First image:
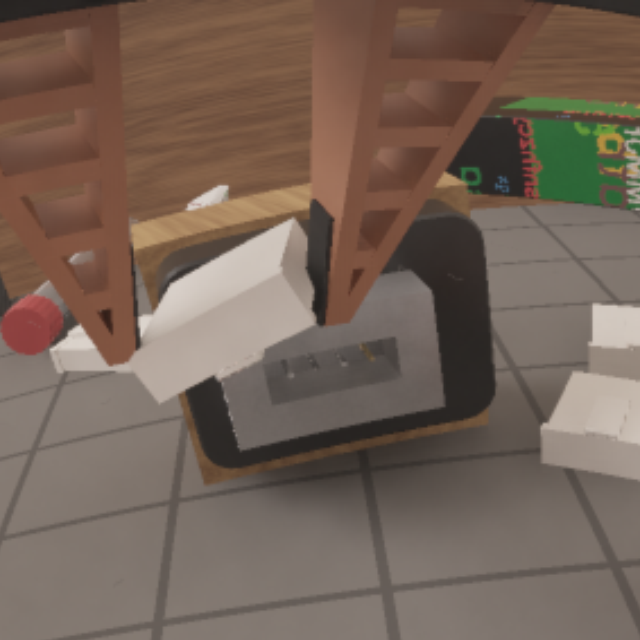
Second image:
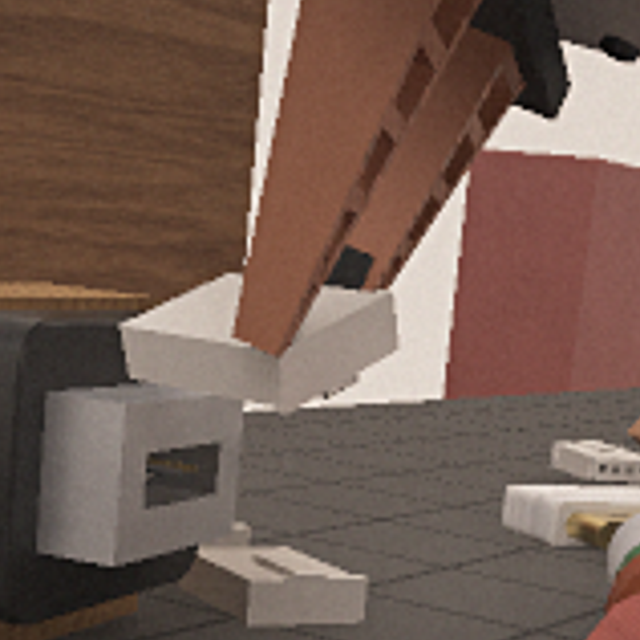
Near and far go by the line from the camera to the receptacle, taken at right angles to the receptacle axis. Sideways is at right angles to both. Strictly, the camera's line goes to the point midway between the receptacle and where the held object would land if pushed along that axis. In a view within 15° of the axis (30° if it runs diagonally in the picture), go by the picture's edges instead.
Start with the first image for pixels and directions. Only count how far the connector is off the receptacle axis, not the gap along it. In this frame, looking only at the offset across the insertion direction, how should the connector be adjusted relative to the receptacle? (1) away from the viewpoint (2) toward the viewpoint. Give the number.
1
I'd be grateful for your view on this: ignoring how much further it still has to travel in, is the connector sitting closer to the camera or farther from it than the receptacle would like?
closer
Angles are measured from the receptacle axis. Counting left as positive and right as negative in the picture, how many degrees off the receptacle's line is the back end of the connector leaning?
14°
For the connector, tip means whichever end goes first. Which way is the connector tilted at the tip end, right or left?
Right
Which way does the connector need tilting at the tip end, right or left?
Left
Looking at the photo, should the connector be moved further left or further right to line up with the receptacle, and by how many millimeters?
Further right, 4 mm
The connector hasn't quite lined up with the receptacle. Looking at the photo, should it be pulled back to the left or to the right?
It should be pulled back to the right.
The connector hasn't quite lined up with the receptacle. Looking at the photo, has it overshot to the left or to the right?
It has overshot to the left.
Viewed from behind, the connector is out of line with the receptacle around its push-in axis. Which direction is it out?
Counterclockwise
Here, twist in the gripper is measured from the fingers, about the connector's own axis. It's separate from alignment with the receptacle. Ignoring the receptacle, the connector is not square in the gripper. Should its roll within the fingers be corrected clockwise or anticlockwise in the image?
Clockwise
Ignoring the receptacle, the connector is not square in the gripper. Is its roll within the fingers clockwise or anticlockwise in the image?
Anticlockwise
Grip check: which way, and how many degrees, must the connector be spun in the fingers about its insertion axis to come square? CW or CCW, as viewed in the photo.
CW 29°
